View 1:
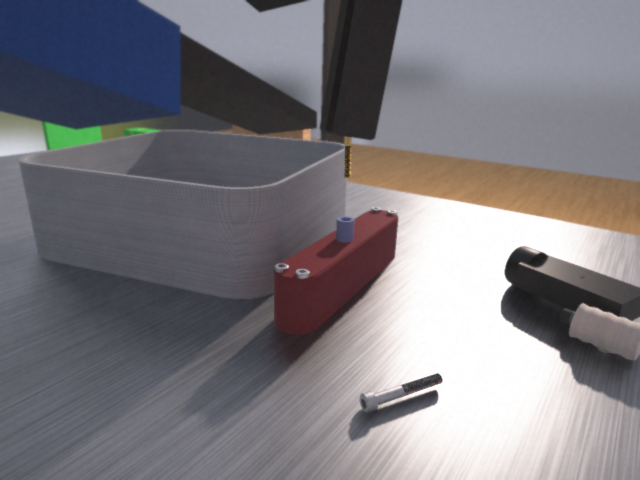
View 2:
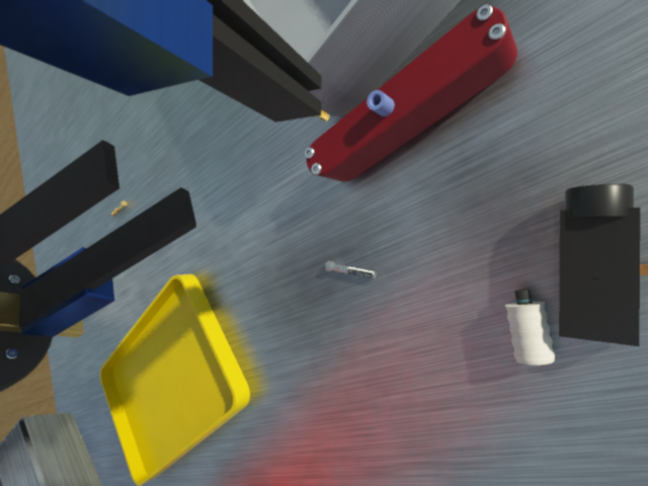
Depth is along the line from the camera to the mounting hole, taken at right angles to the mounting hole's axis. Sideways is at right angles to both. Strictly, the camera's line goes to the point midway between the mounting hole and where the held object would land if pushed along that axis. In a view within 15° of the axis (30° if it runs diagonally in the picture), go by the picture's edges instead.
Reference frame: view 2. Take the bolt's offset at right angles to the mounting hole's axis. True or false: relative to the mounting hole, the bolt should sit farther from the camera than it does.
False
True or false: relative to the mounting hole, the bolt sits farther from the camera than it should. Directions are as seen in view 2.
True
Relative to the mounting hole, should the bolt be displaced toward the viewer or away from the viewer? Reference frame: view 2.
Toward the viewer
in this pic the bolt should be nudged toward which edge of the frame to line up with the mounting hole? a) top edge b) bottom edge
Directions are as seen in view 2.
a
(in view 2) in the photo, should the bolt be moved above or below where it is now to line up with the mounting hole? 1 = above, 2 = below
1
